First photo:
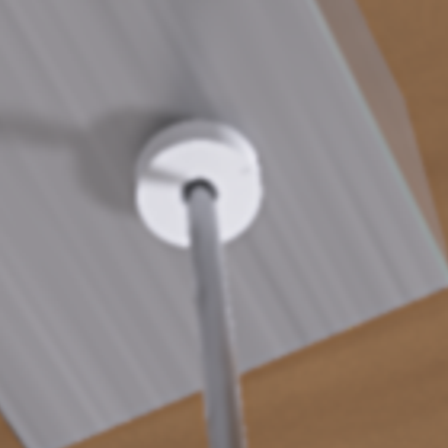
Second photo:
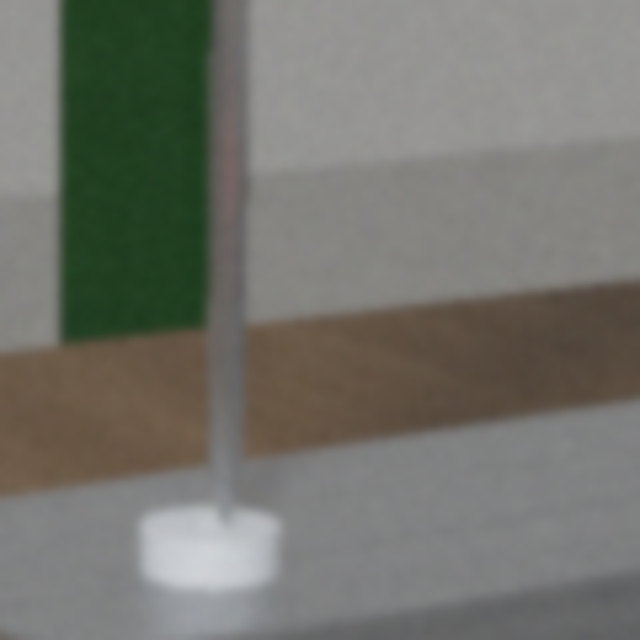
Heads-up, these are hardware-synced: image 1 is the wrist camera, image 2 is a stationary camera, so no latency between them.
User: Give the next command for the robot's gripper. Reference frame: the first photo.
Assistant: Move the gripped nail 0.0008 m to the far side. Then guide it straight in.
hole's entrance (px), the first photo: (198, 194)
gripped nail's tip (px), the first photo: (198, 185)
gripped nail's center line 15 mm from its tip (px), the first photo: (213, 315)
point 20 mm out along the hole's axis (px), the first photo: (218, 375)
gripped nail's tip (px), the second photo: (224, 521)
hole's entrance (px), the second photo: (210, 524)
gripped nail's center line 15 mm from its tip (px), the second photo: (227, 259)
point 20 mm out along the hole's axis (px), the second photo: (214, 173)
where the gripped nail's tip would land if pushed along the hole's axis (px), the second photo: (224, 524)
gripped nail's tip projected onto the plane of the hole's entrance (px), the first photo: (198, 184)
